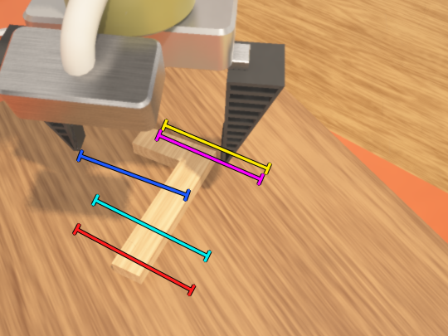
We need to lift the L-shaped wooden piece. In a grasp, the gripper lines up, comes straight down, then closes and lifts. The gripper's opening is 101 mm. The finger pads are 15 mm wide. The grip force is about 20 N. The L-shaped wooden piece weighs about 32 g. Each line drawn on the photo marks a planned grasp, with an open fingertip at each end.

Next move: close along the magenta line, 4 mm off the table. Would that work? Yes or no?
No
